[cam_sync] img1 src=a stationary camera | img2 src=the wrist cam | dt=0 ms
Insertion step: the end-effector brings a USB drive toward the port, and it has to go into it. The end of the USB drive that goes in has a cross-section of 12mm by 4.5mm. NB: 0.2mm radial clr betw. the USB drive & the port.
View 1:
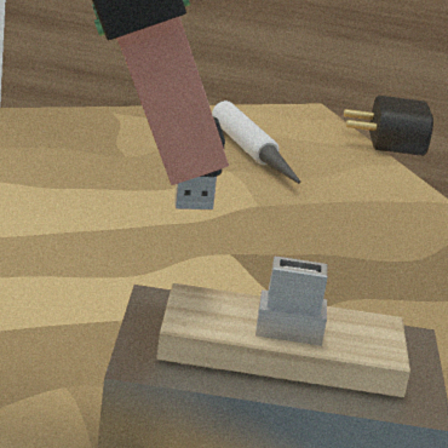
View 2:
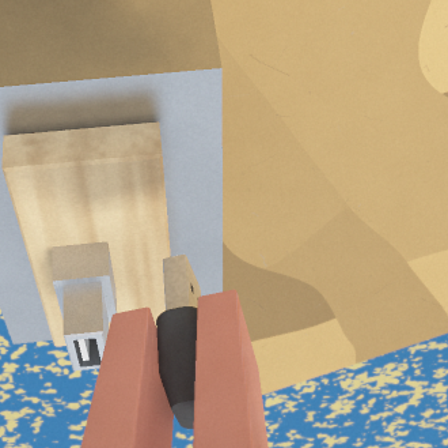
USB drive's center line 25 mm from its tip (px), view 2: (191, 393)
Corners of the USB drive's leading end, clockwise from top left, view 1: (173, 203), (211, 204), (213, 210), (175, 209)
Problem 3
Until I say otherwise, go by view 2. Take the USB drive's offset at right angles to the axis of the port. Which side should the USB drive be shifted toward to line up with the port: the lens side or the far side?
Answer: the far side
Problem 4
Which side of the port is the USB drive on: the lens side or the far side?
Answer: the lens side
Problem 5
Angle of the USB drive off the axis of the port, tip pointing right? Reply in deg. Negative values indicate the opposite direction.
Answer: 1
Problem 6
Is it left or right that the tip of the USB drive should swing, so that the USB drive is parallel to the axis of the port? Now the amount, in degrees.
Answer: Left, 1 degree
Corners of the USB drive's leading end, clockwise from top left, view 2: (161, 257), (185, 252), (200, 287), (178, 292)
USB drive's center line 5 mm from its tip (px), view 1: (195, 192)
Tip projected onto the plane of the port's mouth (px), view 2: (179, 255)
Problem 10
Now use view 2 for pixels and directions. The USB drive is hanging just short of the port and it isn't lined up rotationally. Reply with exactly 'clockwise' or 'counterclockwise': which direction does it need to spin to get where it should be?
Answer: clockwise
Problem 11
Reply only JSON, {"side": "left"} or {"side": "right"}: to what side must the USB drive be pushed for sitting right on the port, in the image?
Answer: {"side": "left"}
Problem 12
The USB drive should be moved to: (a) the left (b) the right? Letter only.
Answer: a
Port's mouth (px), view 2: (87, 352)
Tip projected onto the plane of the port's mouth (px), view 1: (192, 218)
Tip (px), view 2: (181, 273)
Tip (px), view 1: (193, 206)
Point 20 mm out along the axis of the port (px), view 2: (90, 439)
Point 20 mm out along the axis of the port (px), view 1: (311, 203)
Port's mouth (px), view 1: (300, 265)
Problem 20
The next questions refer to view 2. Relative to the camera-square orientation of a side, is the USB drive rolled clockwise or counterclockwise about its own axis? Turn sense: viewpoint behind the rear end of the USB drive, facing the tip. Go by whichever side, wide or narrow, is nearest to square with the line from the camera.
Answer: Counterclockwise
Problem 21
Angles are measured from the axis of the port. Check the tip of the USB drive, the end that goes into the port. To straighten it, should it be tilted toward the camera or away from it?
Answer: Toward the camera
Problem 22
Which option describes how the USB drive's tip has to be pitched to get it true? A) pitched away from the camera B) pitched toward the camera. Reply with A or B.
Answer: B
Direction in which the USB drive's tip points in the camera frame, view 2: [-0.09, -0.75, 0.65]
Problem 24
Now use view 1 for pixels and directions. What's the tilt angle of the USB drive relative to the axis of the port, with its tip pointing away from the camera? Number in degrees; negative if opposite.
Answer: 1
